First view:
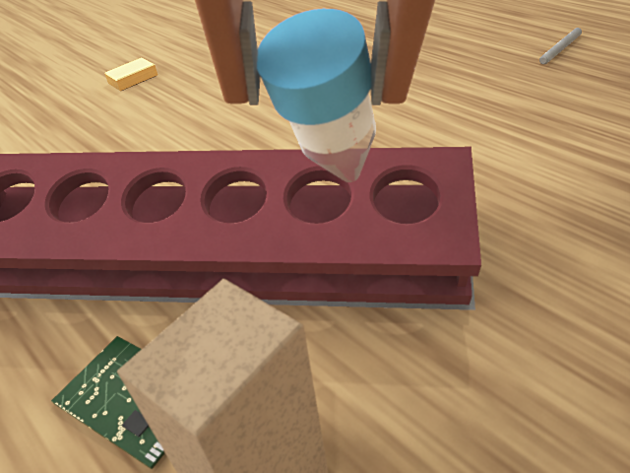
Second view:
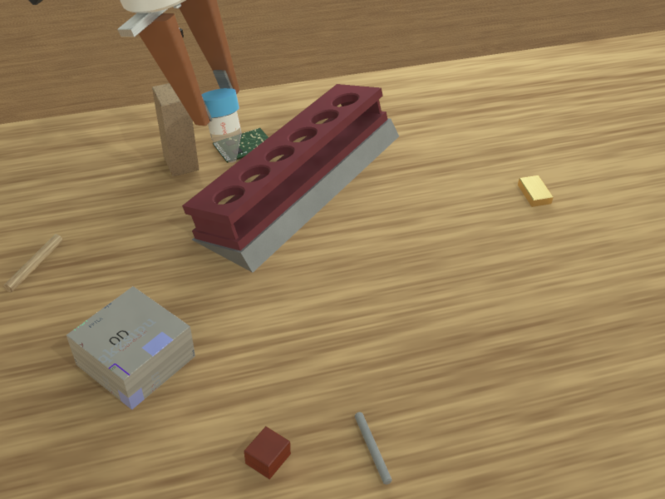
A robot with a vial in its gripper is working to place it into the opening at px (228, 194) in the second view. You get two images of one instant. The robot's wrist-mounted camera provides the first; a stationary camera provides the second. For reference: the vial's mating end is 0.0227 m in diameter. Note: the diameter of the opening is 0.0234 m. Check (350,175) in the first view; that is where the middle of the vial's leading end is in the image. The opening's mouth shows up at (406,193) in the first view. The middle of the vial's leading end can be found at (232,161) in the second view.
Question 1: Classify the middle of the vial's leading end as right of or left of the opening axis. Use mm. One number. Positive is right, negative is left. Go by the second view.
10.8

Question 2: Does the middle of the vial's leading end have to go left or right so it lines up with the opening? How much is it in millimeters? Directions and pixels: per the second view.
10.8 mm left

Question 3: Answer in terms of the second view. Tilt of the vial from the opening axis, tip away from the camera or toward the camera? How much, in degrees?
5° toward

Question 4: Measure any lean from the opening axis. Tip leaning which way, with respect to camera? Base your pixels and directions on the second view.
Toward the camera.

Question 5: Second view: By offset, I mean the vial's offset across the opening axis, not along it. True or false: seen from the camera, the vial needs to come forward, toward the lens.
True
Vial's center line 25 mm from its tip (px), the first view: (333,122)
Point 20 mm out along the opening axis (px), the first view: (408,157)
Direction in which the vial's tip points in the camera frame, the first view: [0.25, 0.50, 0.83]
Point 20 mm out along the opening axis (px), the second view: (220,171)
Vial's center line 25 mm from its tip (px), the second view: (225,129)
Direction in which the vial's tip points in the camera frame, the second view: [0.15, 0.87, 0.47]
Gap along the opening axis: 17.8 mm
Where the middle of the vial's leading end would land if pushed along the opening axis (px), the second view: (239,181)
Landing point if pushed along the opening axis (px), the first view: (353,206)

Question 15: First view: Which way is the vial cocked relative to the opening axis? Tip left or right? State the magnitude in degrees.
8° right

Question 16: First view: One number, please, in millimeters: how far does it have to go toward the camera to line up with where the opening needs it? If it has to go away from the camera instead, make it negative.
-4.5 mm
